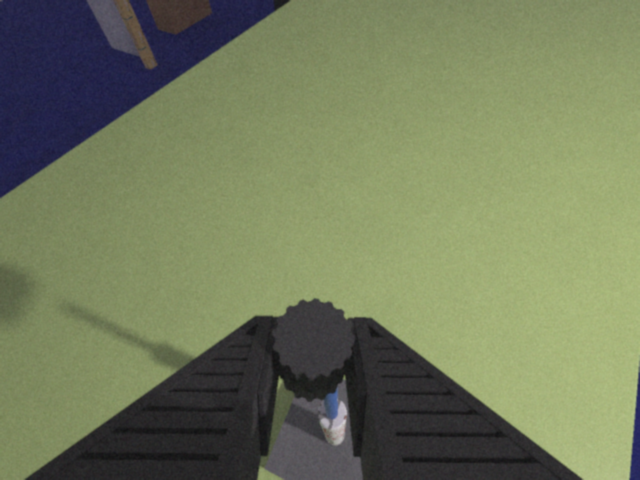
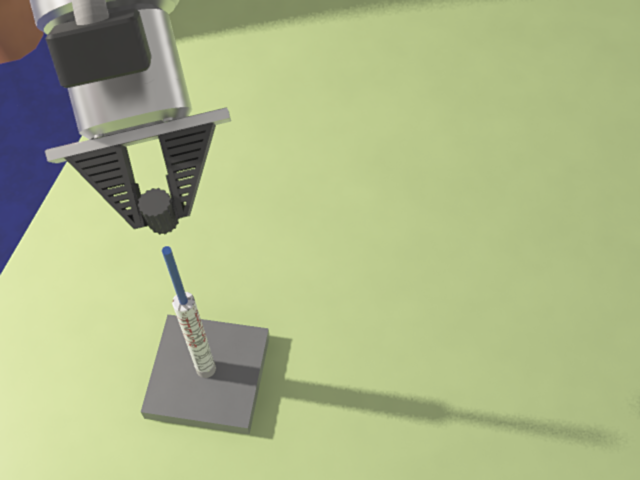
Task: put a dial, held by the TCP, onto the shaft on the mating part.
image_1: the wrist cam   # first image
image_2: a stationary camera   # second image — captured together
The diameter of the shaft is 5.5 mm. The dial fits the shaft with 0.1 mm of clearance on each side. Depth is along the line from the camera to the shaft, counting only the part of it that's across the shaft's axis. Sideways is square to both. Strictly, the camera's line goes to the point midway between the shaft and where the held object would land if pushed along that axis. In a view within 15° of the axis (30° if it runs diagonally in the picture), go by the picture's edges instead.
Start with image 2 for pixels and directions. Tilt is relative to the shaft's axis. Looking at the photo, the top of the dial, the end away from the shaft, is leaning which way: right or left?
left
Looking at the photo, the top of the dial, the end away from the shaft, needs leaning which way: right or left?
right
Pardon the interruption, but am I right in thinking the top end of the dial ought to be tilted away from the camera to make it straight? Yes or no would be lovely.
Yes
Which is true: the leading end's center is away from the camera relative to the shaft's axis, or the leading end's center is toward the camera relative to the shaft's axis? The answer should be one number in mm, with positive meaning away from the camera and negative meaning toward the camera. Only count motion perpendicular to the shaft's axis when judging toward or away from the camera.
0.7
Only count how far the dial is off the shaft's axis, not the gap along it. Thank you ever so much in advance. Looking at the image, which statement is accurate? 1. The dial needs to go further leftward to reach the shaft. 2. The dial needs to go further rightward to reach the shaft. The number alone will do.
1
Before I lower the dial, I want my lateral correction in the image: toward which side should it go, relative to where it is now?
The left.
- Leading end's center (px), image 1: [312, 365]
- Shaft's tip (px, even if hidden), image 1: [328, 384]
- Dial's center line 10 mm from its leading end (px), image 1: [312, 351]
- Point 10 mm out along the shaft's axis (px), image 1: [327, 376]
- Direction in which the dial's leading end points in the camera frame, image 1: [-0.03, 0.61, 0.79]
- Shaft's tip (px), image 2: [166, 250]
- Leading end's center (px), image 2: [163, 220]
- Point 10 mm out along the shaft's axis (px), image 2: [163, 240]
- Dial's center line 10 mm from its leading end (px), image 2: [159, 211]
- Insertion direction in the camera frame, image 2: [0.01, 0.52, 0.86]
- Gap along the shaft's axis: 26.7 mm
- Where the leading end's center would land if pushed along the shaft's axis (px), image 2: [172, 247]
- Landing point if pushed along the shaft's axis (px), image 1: [317, 388]
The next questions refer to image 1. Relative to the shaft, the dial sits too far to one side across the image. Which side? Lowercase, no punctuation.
left
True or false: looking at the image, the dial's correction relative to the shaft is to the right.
True
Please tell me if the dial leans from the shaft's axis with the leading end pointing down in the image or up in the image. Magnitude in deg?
3° down
